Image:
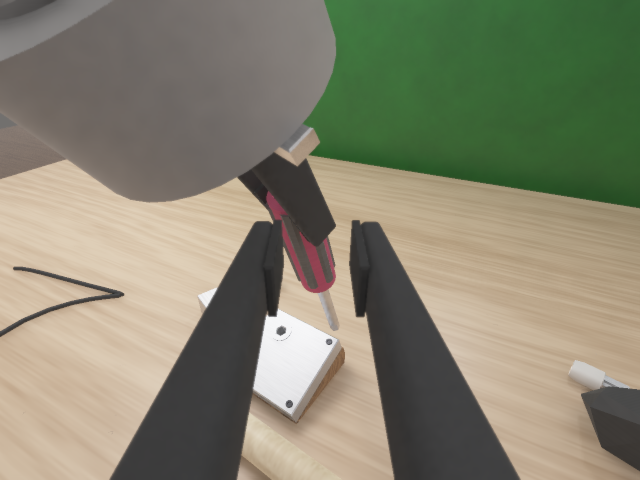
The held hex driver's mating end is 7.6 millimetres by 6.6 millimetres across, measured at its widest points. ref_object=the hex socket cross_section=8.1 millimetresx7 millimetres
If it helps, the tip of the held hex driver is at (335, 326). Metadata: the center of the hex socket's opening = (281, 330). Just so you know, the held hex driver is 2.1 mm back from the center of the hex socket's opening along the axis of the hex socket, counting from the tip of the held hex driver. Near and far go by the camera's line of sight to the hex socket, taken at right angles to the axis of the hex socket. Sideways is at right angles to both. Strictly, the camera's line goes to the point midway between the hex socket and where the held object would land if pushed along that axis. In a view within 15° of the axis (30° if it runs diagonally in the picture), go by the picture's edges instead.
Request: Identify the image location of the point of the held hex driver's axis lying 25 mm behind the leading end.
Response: (330, 312)

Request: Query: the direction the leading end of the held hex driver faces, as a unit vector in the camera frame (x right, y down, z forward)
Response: [0.17, 0.60, 0.78]

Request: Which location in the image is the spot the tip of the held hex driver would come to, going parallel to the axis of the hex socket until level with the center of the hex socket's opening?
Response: (335, 328)

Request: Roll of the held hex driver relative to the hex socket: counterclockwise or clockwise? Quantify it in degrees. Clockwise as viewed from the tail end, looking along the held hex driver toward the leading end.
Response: Can't tell exactly from this view: somewhere between 18.0° clockwise and 11.0° counterclockwise. A closer look or another angle would help.

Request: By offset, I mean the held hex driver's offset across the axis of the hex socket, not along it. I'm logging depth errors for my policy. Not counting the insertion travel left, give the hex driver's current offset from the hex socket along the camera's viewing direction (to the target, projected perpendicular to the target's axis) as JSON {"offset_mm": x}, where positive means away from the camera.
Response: {"offset_mm": -18.4}

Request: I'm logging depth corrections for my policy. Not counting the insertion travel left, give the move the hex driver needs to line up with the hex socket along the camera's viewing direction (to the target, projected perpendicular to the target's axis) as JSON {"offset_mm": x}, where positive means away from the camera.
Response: {"offset_mm": 18.4}

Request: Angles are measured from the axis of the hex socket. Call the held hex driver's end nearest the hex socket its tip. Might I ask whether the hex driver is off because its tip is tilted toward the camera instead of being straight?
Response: No
